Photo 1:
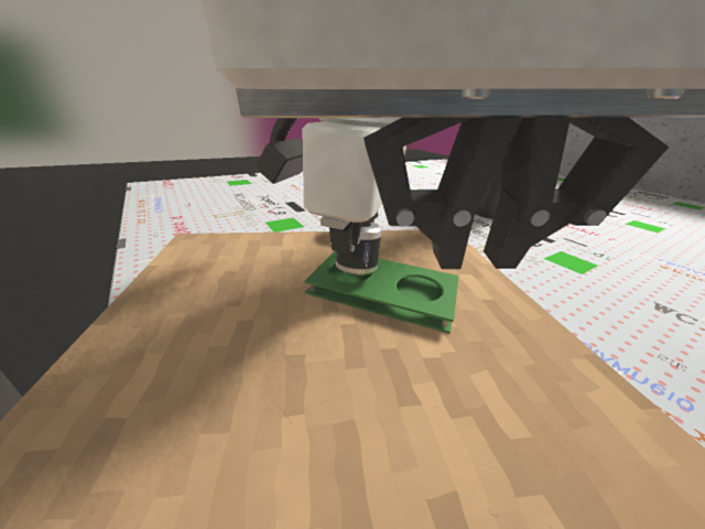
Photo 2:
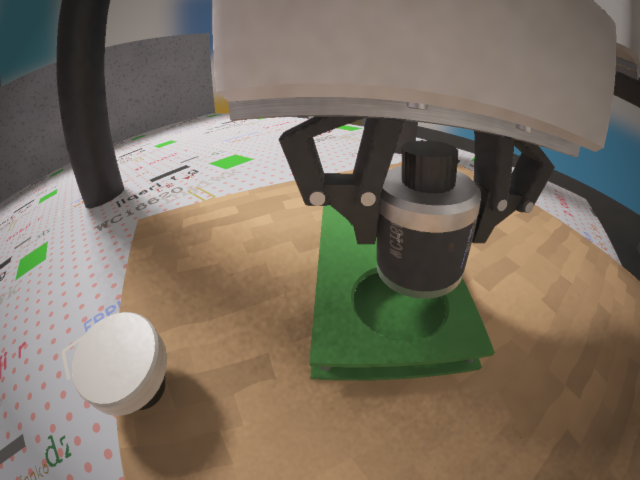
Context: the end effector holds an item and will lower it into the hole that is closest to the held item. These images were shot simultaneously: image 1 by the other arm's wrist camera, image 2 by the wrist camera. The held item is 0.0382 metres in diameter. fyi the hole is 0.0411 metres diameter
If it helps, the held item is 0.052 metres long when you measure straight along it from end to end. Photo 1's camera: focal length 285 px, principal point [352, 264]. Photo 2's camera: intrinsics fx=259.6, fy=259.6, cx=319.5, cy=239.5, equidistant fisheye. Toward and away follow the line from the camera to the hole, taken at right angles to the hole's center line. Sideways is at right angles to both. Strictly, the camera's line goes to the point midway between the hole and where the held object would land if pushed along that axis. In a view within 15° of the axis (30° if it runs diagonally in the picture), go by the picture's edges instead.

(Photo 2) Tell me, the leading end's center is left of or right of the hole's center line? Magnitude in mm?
Right, 4 mm
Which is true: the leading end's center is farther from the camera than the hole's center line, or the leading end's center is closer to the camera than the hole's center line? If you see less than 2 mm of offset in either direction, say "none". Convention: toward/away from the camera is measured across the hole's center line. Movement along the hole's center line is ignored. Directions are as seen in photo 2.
Farther
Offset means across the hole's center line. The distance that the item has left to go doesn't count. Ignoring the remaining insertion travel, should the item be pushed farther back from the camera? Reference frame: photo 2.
No.
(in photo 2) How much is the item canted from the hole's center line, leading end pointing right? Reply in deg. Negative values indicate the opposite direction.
+7
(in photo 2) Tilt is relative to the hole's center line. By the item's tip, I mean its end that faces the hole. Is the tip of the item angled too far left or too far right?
Too far right
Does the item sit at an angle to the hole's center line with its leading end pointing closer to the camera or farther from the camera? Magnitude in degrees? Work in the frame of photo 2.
Farther, 5°
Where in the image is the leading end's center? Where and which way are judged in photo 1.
[356, 267]
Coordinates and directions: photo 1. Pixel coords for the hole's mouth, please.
[350, 270]
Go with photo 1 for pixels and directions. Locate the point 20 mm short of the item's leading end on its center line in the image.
[358, 246]
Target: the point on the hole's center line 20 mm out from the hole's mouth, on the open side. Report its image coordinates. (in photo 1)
[351, 252]
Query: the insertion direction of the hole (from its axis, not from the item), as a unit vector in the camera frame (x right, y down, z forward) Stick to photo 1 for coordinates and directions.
[-0.05, 0.87, 0.49]
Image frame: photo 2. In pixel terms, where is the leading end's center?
[419, 267]
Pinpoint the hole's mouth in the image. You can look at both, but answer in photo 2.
[401, 298]
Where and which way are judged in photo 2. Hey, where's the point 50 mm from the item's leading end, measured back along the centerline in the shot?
[429, 155]
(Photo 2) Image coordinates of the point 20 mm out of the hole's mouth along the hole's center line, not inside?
[412, 262]
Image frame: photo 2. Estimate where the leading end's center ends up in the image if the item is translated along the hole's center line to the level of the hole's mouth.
[414, 283]
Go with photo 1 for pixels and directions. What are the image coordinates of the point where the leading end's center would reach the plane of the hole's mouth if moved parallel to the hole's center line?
[355, 276]
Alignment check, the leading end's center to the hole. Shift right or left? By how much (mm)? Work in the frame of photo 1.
Left, 6 mm
